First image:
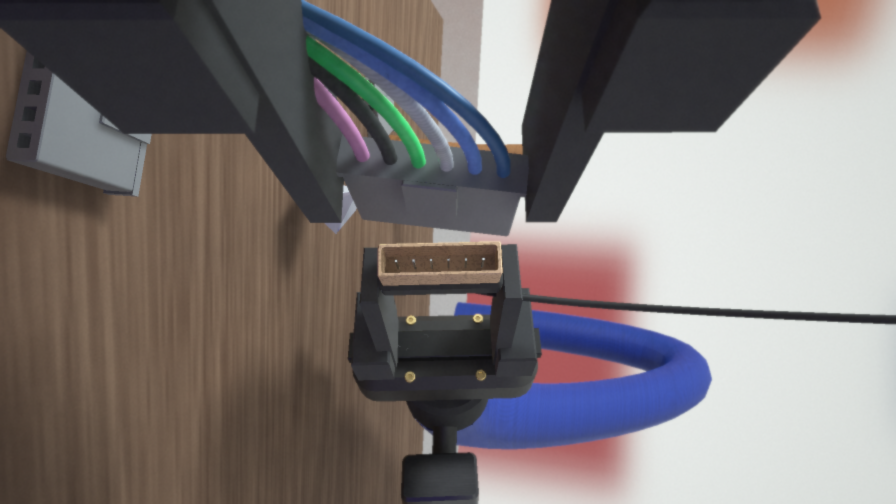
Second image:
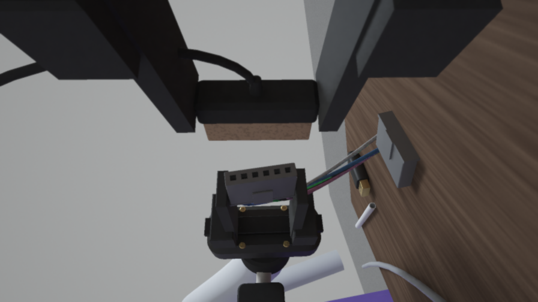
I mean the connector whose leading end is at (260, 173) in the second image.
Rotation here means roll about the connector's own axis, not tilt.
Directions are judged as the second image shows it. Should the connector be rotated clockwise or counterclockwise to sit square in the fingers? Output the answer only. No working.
clockwise
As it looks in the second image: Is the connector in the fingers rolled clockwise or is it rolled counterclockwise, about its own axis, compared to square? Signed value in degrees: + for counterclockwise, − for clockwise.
7
